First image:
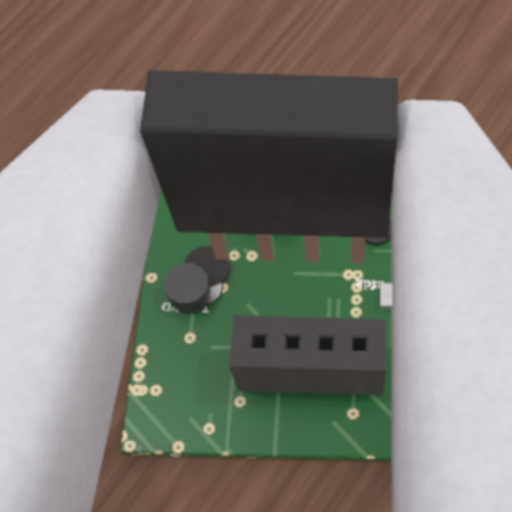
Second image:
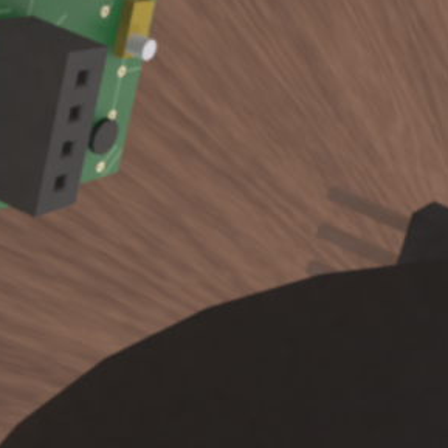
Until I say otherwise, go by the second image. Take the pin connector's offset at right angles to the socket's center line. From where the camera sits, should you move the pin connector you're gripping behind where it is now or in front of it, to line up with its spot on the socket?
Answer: Behind
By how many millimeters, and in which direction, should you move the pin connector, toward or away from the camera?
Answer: 3.4 mm away from the camera
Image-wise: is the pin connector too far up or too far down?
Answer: Too far down
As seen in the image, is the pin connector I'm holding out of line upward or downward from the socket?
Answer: downward
